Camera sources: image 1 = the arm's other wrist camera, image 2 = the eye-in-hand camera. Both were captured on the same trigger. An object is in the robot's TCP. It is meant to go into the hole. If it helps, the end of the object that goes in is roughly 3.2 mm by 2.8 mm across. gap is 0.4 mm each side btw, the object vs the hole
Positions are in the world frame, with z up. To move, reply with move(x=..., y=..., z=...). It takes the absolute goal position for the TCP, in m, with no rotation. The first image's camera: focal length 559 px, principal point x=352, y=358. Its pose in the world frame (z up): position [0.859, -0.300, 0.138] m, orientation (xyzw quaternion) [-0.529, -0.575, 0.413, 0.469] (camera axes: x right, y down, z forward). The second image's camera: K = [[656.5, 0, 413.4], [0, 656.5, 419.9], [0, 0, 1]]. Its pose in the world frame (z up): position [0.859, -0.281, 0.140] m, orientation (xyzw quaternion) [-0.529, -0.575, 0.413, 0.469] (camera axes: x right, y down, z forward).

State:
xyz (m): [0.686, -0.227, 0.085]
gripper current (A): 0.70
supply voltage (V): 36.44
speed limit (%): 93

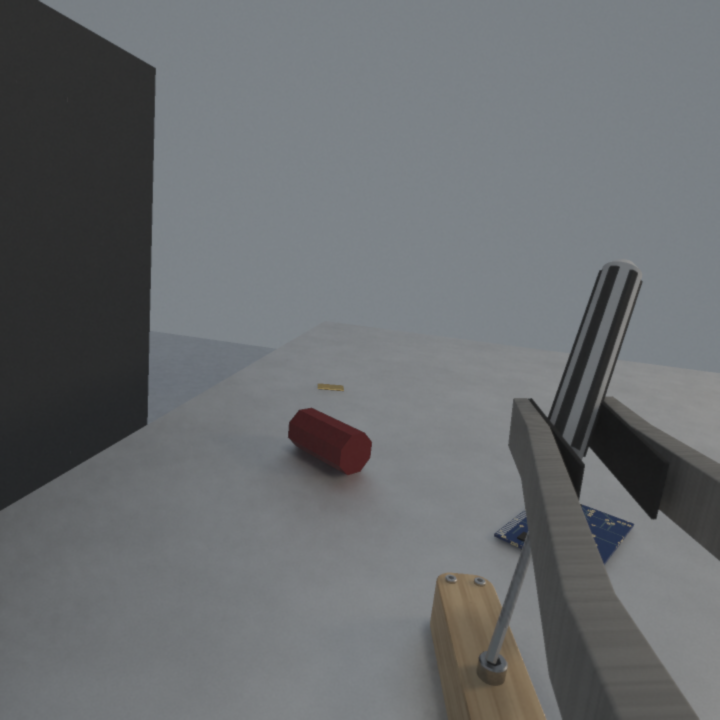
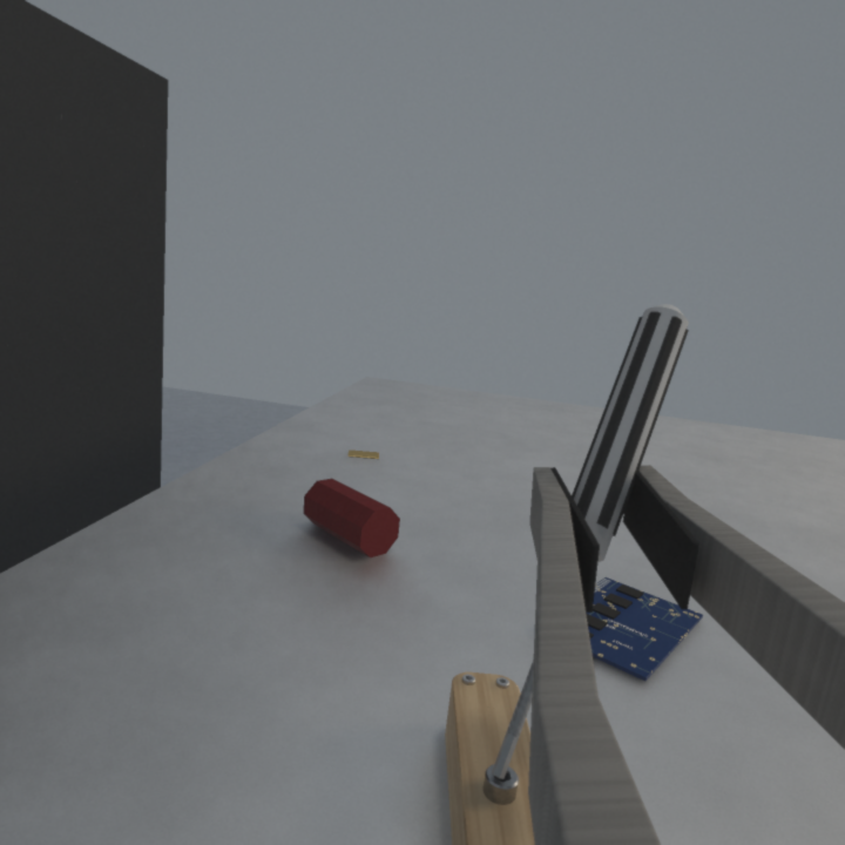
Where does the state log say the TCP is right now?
[0.686, -0.227, 0.085]
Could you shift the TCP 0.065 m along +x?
move(x=0.751, y=-0.227, z=0.085)
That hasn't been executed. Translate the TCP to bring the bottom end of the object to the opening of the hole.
move(x=0.684, y=-0.226, z=0.084)
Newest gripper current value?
0.70 A
